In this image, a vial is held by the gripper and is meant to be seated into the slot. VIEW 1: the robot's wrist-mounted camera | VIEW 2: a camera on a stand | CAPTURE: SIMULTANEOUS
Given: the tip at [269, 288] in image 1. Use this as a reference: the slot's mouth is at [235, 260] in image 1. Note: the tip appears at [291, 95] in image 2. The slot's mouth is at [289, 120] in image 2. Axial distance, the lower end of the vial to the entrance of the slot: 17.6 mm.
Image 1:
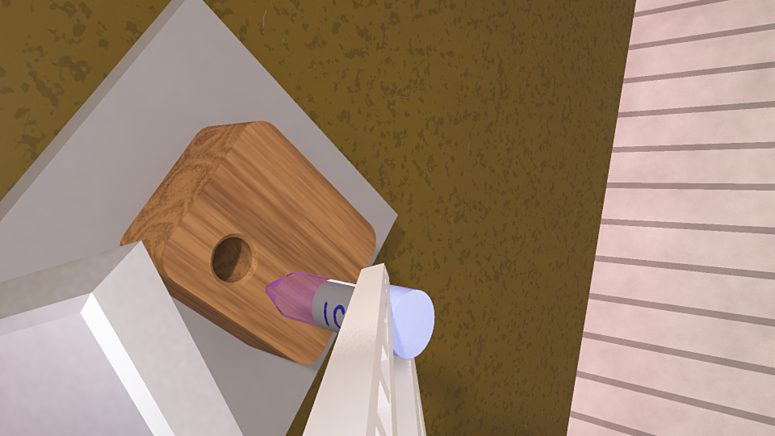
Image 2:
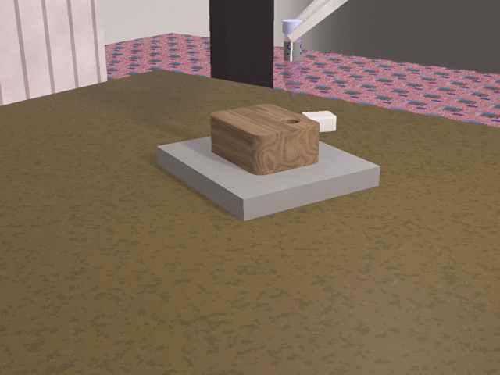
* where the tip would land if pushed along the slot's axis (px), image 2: [291, 117]
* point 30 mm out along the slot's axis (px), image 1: [292, 270]
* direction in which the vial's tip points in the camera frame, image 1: [-0.74, -0.06, 0.67]
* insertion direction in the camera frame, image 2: [0.00, 0.93, 0.37]

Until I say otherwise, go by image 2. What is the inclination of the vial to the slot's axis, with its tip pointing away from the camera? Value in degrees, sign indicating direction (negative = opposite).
-1

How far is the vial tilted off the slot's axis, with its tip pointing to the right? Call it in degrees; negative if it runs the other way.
0
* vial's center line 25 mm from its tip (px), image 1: [323, 302]
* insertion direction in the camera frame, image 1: [-0.73, -0.05, 0.68]
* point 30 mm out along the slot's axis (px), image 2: [290, 82]
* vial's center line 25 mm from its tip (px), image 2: [292, 63]
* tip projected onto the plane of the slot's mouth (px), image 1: [237, 281]

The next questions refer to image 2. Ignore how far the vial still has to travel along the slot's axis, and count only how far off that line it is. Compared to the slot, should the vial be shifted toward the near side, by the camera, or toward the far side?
Toward the near side, 7.1 mm.

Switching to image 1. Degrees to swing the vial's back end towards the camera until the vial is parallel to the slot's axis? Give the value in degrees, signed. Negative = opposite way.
1
